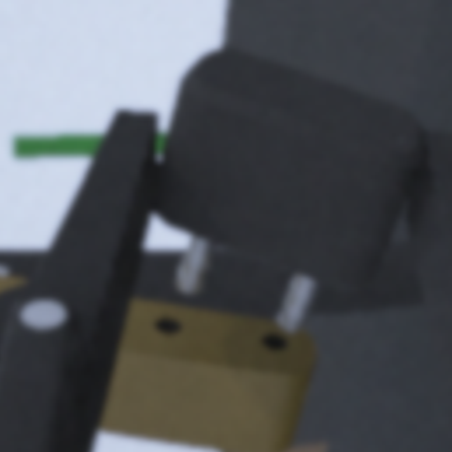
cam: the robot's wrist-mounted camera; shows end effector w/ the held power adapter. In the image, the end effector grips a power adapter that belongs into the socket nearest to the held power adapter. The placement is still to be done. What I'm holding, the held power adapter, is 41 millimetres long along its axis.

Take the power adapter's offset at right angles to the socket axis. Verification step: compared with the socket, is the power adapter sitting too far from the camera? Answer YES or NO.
YES

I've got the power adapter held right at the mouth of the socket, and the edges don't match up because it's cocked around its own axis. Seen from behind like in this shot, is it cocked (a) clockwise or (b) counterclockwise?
a

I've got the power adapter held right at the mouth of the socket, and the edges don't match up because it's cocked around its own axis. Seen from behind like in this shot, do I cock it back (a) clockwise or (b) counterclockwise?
b

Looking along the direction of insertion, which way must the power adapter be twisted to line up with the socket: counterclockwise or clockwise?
counterclockwise

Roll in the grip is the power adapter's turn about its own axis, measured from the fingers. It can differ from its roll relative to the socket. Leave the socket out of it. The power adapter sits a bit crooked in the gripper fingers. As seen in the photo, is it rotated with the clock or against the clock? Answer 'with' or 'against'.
with

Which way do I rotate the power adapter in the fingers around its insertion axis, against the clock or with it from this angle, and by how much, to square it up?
Against the clock, 11°

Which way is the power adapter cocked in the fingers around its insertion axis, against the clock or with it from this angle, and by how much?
With the clock, 11°

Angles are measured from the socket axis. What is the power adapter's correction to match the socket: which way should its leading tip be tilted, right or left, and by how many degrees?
Right, 6 degrees

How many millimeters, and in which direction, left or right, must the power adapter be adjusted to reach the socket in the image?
2.0 mm, left

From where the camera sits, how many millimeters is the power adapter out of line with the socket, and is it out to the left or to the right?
2.0 mm, to the right
